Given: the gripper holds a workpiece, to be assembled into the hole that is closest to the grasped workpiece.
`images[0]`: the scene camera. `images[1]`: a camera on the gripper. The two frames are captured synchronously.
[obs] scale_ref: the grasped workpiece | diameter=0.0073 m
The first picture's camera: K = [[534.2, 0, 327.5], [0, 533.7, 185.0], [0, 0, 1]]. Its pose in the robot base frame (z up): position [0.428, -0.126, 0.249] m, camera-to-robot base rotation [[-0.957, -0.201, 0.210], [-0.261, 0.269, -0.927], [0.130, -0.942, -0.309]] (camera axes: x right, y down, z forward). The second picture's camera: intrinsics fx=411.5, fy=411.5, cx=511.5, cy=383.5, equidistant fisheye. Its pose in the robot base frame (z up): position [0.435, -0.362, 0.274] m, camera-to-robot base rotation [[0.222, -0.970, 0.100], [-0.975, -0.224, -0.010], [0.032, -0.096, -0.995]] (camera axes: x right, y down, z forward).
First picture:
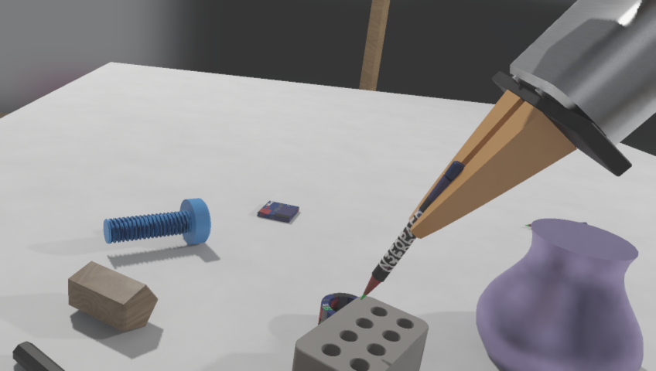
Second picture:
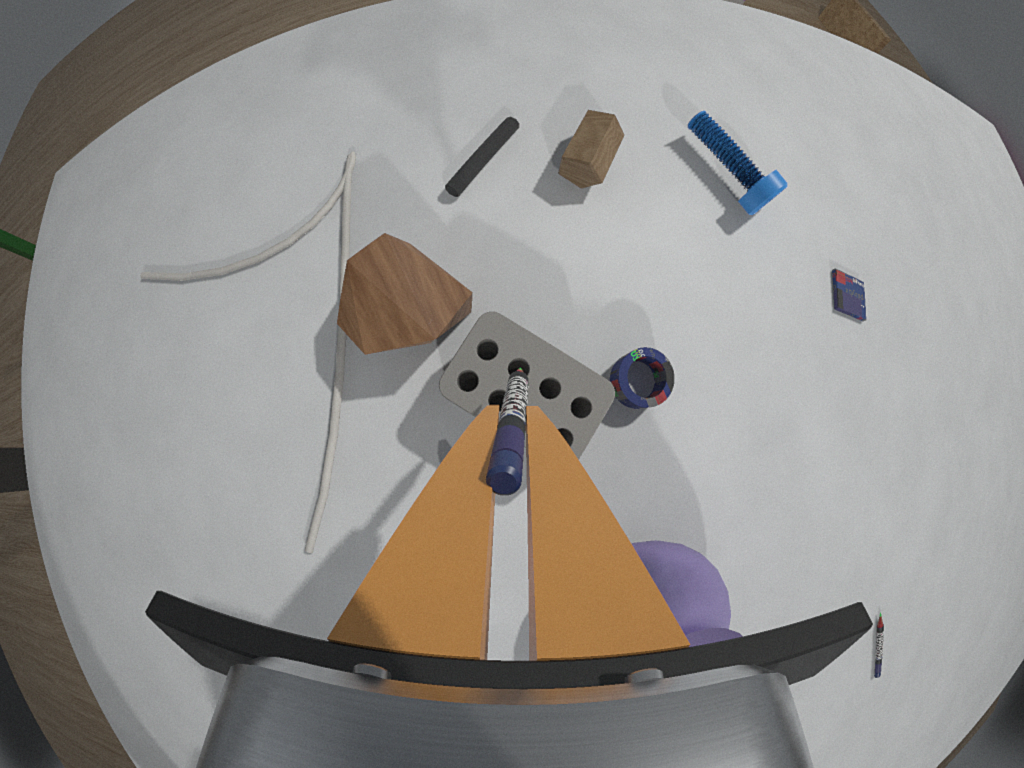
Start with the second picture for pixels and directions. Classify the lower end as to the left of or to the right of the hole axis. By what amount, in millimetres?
0.5 mm left

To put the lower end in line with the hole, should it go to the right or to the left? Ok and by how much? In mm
0.5 mm right

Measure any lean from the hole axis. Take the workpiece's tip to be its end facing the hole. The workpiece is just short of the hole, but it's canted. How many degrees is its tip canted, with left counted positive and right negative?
-5°

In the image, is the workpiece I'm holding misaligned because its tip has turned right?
Yes

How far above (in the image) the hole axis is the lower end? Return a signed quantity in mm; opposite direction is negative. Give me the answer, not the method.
-3.1

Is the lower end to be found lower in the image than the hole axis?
yes

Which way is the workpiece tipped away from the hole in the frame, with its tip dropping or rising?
rising

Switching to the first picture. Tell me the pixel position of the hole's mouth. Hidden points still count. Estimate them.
(348, 335)

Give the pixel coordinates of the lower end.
(361, 299)

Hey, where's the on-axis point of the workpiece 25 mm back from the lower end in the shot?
(387, 263)

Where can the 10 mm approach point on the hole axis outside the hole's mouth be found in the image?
(351, 319)

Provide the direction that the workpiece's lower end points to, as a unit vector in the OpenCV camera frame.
[-0.50, 0.78, 0.37]

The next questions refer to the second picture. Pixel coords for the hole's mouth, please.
(518, 368)

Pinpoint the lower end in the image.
(520, 369)

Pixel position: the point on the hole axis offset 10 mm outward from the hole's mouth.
(519, 365)

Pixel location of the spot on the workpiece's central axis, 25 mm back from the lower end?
(517, 388)

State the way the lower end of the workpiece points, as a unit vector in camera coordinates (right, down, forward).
[0.06, -0.30, 0.95]

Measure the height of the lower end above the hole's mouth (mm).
22.3

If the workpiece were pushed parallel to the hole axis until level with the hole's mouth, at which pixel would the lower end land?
(517, 375)

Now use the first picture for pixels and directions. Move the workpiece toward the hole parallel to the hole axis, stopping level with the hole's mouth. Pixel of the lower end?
(354, 337)
